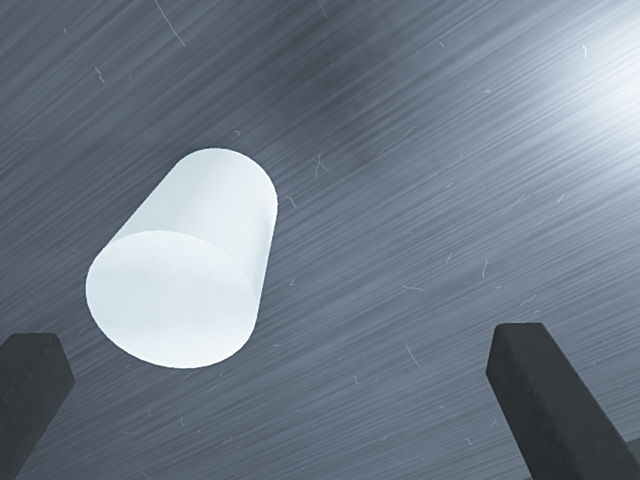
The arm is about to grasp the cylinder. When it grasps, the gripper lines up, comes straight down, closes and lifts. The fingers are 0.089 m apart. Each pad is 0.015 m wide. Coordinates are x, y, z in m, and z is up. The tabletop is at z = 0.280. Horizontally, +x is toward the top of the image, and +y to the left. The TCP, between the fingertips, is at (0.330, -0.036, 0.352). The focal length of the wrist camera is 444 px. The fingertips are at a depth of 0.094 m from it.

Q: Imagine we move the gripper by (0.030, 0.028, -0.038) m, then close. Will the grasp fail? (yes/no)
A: yes

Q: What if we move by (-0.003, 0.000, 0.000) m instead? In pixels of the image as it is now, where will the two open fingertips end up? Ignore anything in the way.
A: (73, 367) and (485, 358)

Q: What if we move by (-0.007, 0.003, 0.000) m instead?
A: (63, 380) and (467, 372)

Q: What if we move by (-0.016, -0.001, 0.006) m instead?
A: (78, 430) and (487, 422)

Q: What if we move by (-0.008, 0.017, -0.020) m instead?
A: (51, 326) and (391, 319)
